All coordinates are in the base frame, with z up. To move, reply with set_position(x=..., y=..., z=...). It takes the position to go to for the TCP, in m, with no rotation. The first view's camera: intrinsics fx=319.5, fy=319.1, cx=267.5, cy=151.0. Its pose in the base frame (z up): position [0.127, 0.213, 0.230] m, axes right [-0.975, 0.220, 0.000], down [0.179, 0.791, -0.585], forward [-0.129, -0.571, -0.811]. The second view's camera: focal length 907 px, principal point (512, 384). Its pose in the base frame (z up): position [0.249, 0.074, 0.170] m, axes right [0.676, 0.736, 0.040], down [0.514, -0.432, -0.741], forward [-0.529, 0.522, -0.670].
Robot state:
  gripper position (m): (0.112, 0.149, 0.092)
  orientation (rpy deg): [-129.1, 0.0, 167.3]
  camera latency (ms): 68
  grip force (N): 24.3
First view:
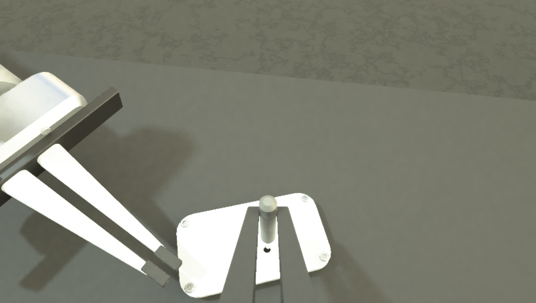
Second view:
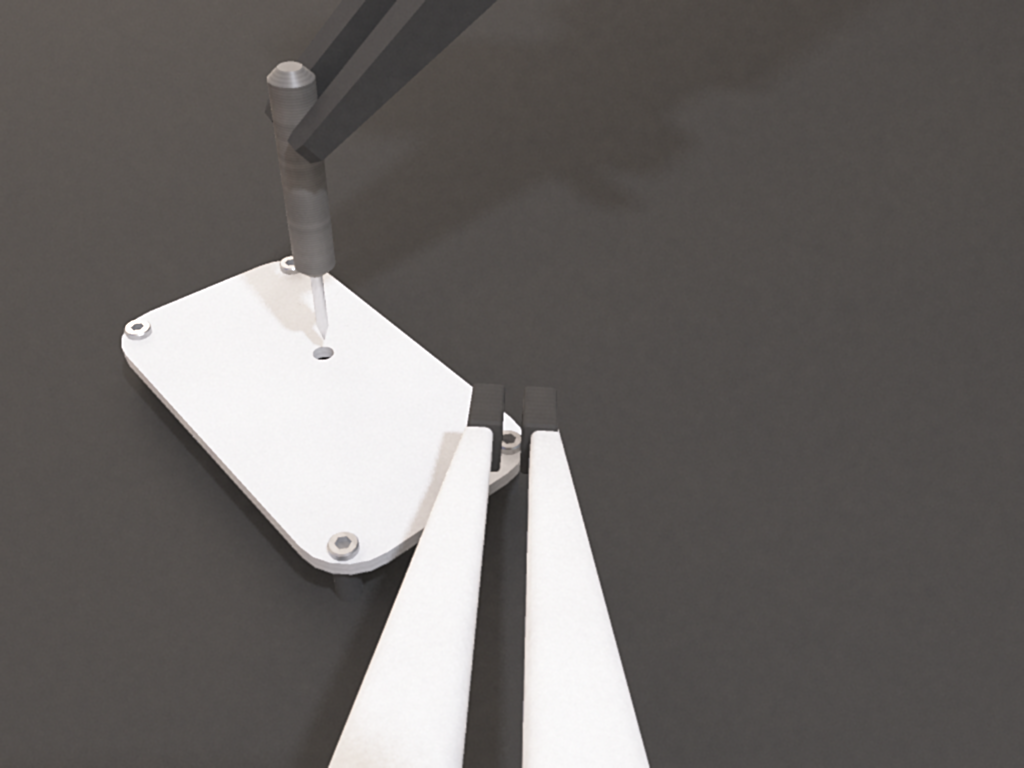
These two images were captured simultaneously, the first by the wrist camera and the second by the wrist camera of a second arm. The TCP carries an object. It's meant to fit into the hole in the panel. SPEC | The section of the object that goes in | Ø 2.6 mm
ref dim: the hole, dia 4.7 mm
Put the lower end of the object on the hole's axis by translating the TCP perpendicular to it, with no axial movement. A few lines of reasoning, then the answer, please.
Now at (0.112, 0.149, 0.092)
Move by (0.000, -0.001, 0.000)
x: 0.112 + 0.000 = 0.112
y: 0.149 - 0.001 = 0.148
z: 0.092 + 0.000 = 0.092
Answer: set_position(x=0.112, y=0.148, z=0.092)
